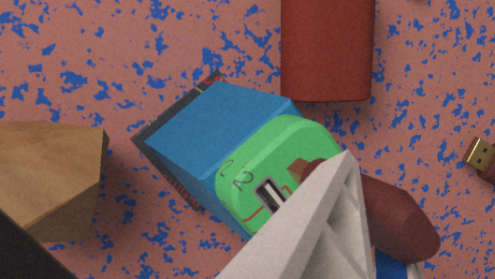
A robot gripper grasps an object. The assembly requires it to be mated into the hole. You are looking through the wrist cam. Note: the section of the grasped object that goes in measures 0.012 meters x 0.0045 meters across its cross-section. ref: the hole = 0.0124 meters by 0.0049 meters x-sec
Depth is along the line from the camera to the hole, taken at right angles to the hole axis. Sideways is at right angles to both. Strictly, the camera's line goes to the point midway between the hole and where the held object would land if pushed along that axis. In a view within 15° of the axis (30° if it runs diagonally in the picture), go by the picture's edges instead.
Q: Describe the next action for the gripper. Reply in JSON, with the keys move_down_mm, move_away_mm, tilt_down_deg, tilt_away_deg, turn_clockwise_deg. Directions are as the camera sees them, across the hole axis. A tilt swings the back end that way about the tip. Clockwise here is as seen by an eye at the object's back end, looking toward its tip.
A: {"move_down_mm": 8.4, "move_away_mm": -0.1, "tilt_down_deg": 0, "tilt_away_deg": 0, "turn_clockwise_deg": 0}
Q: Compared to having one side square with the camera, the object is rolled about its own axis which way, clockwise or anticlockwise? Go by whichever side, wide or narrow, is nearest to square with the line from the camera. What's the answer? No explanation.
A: Clockwise
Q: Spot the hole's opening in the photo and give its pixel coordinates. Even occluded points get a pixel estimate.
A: (275, 201)
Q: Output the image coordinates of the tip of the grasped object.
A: (305, 180)
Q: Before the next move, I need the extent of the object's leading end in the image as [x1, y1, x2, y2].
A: [285, 156, 324, 202]
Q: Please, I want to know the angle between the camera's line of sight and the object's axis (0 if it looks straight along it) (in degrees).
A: 28.5°
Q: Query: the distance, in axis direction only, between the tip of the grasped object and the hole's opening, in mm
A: 8.8 mm
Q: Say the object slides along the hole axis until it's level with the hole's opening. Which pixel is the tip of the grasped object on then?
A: (290, 173)
